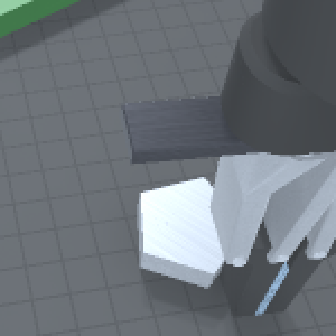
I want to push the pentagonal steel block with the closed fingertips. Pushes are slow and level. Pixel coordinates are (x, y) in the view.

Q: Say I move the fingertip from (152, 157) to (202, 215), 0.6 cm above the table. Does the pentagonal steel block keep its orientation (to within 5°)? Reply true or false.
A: false
